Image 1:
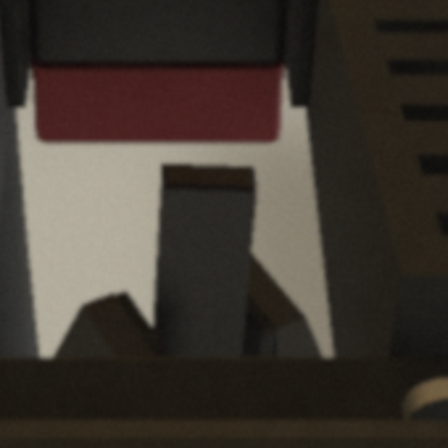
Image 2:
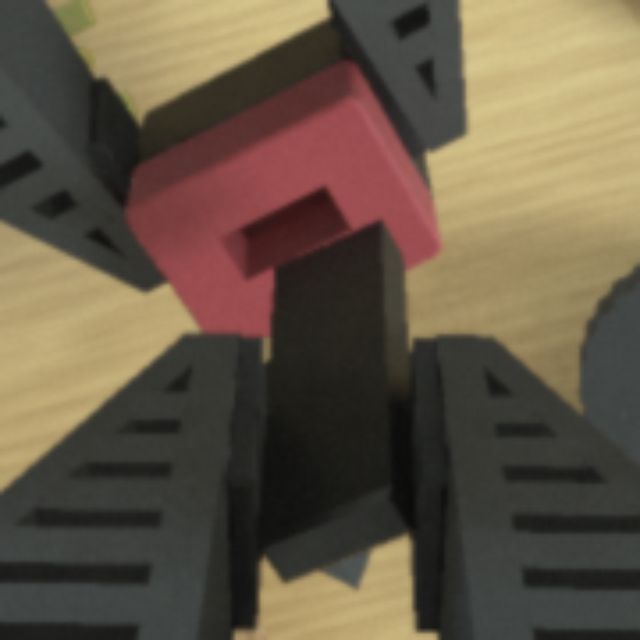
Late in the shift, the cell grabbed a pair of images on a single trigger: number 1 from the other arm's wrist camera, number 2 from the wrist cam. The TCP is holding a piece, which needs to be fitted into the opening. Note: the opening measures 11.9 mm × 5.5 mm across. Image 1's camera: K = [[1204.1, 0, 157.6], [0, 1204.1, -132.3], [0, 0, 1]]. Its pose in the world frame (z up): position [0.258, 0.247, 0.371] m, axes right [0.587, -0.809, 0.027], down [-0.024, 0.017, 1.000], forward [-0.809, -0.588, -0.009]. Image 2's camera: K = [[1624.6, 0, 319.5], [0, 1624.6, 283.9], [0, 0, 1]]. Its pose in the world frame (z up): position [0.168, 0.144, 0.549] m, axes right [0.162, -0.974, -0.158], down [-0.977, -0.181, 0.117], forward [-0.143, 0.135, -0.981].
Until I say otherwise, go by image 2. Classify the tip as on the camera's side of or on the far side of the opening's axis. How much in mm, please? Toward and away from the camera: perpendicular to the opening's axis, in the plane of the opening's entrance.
camera's side, 3.1 mm
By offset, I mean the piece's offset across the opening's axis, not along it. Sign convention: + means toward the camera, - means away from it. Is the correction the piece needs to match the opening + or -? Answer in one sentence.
The correction is -.
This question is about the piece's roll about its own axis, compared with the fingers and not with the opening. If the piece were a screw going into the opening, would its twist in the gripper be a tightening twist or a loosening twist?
It would be a loosening twist of 29 degrees.
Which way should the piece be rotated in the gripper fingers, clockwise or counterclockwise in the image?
Clockwise
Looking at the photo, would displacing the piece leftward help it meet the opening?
Yes
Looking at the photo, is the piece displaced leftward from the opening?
No
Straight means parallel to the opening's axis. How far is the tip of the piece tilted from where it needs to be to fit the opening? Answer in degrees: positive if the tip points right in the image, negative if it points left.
+2°
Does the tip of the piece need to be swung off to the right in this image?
No.
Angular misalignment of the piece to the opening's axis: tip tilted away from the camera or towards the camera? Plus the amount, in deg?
towards, 1°
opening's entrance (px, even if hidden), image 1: (158,91)
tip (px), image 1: (209,174)
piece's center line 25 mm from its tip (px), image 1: (196,337)
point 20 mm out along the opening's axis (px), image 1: (158,233)
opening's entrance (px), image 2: (285,234)
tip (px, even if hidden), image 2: (339,259)
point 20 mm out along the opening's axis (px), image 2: (286,343)
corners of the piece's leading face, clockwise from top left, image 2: (282,266), (378,222), (396,251), (300,295)
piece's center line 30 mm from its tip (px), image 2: (337,463)
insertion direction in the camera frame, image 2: [-0.02, -0.50, 0.87]
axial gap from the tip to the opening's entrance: 11.0 mm
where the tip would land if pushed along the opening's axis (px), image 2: (335,203)
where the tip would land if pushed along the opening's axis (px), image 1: (210,94)
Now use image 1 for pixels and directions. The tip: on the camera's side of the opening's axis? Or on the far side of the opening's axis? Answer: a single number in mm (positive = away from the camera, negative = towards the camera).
-0.4
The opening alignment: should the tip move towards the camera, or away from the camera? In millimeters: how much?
away, 0.4 mm
